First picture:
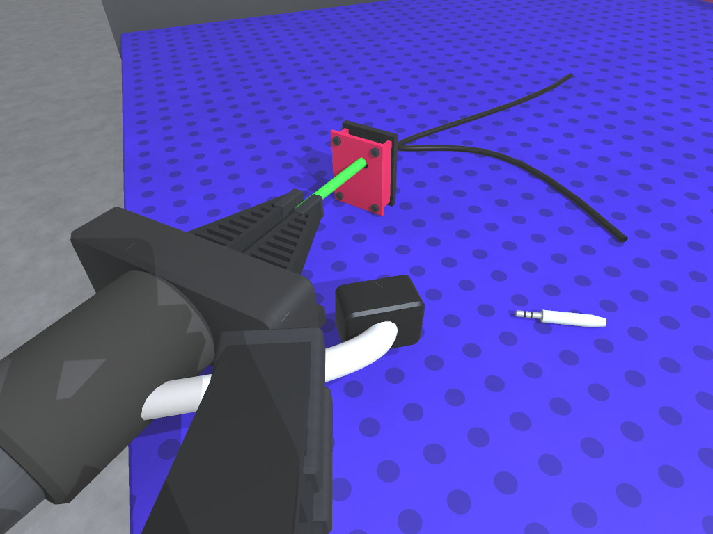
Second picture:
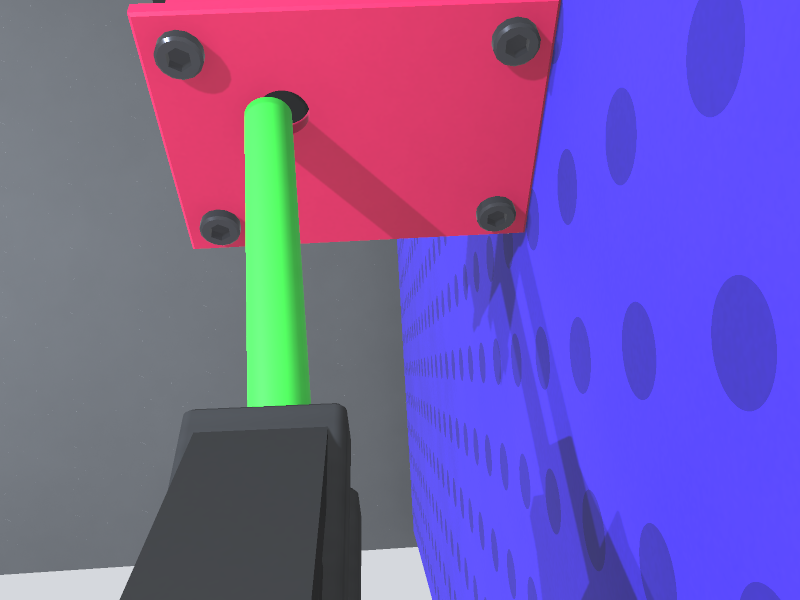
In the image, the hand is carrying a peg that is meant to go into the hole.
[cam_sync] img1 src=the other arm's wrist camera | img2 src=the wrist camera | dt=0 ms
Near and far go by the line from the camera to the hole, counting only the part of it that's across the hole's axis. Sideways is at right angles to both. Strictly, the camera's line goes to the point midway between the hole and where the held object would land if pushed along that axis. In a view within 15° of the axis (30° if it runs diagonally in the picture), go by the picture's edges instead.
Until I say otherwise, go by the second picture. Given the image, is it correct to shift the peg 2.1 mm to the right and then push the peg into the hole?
No. Swing the peg's back end 4° to the left and 4° nearer to the camera, pivoting on its leading end. Then make that move, and push it straight in.
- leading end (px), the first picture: (362, 162)
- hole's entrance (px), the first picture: (363, 164)
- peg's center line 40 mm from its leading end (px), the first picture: (324, 191)
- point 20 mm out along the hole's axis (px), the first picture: (346, 178)
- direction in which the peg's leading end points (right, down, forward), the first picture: [0.61, -0.58, 0.54]
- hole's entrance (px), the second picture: (283, 113)
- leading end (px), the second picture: (268, 116)
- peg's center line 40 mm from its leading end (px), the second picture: (277, 353)
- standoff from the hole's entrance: 0.5 mm
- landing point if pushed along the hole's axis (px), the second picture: (268, 114)
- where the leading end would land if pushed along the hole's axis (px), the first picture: (362, 161)
